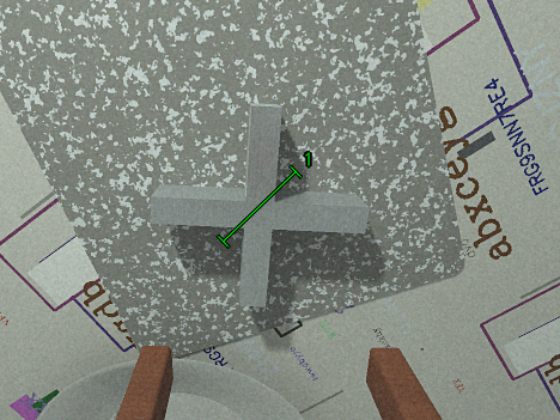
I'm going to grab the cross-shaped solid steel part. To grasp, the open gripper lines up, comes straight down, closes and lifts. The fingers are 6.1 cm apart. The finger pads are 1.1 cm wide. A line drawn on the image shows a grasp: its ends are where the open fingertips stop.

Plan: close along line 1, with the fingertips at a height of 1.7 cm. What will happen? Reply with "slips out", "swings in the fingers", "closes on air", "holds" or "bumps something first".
holds
